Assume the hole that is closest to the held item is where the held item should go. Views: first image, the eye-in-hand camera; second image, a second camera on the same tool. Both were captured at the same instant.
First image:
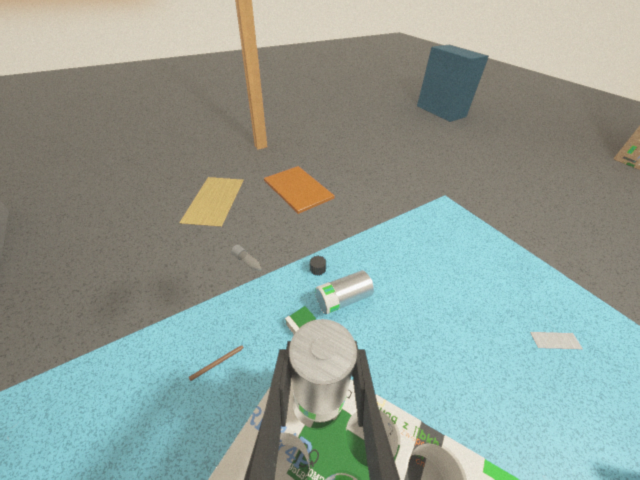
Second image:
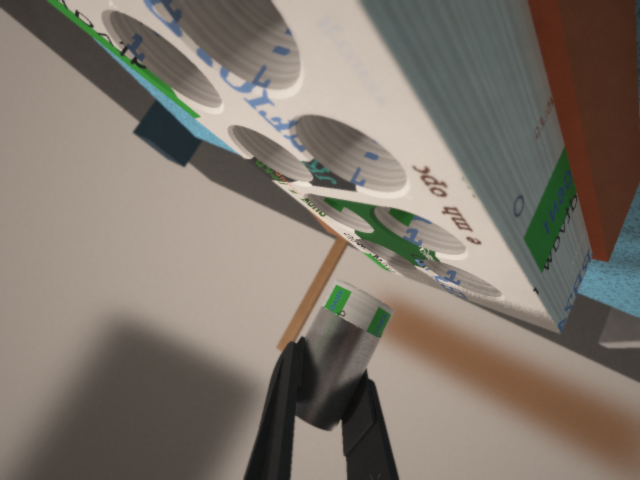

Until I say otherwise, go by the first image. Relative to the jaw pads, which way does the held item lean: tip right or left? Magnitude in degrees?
left, 2 degrees
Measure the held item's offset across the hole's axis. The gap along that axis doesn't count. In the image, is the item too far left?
No
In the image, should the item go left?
Yes
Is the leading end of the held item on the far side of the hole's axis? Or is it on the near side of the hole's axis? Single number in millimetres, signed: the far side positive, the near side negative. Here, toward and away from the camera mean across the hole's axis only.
-3
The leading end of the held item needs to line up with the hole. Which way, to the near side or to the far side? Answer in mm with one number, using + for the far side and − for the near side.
3
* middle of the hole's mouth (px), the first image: (316, 399)
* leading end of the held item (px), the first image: (319, 392)
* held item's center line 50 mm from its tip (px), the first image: (322, 358)
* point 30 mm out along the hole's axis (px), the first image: (317, 383)
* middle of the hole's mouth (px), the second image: (385, 256)
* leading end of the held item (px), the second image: (364, 294)
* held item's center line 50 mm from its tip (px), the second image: (316, 387)
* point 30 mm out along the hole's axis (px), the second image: (359, 307)
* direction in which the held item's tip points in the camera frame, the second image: [0.48, -0.86, 0.17]
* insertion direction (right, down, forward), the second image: [0.48, -0.86, 0.16]
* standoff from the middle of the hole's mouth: 23 mm
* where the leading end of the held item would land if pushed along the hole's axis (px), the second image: (385, 254)
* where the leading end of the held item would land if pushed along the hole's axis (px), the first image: (319, 404)
